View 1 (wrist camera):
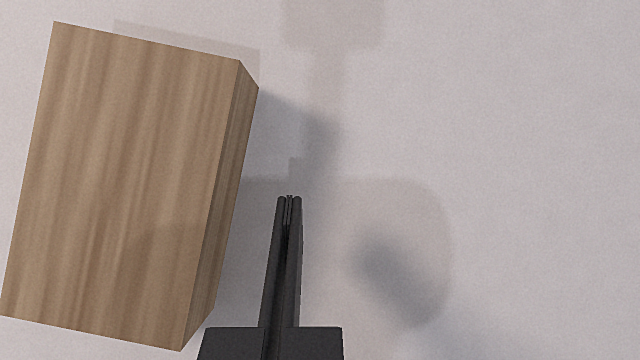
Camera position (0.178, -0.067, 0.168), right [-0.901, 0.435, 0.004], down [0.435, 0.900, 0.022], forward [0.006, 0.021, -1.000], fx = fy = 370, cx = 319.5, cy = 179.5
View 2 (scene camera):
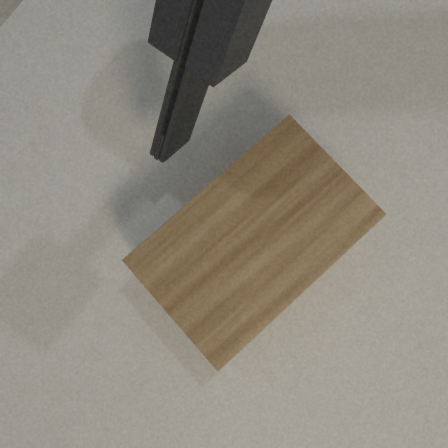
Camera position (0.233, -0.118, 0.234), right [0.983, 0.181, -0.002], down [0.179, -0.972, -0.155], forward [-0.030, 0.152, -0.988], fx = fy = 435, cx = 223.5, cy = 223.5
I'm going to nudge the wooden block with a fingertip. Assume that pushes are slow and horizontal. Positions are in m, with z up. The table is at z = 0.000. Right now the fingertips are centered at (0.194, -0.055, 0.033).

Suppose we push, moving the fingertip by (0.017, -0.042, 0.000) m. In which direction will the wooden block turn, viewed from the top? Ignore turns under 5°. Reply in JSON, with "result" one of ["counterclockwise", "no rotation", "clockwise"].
{"result": "counterclockwise"}
